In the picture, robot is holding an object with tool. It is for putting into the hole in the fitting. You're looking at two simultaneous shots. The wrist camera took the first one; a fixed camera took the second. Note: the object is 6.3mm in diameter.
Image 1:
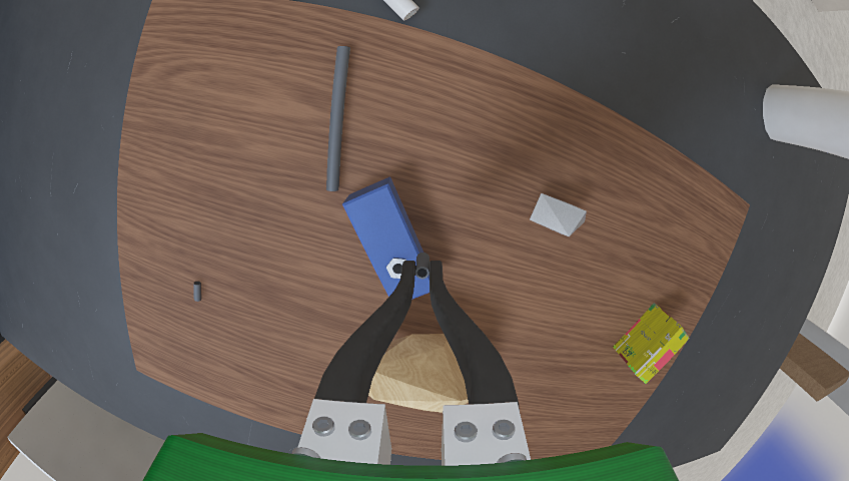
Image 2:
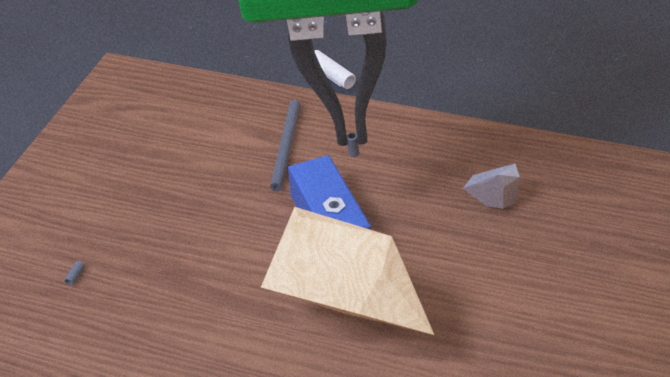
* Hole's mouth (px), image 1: (398, 268)
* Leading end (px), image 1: (422, 258)
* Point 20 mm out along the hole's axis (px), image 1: (397, 284)
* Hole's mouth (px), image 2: (334, 204)
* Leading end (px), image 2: (354, 153)
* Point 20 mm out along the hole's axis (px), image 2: (332, 180)
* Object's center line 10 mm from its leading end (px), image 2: (352, 141)
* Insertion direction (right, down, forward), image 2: [0.04, 0.72, 0.69]
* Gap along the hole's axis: 26 mm
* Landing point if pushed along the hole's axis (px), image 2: (355, 185)
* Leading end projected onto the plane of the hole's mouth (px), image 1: (420, 240)
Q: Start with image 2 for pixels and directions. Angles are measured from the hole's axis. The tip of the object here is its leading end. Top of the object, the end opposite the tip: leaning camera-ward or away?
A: Camera-ward
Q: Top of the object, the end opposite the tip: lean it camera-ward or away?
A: Away
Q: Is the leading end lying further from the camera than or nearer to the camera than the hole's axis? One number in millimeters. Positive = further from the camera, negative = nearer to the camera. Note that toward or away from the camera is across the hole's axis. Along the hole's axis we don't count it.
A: 16
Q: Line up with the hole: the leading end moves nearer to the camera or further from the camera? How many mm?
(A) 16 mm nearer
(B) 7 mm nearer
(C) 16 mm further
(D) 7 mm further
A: A
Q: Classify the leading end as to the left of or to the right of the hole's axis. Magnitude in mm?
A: Right, 13 mm
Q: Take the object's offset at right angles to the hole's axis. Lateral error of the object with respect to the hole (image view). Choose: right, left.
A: Right
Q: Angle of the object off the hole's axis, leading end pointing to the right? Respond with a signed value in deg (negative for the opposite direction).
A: 4
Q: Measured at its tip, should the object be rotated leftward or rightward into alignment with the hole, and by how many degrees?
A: Leftward, 4°
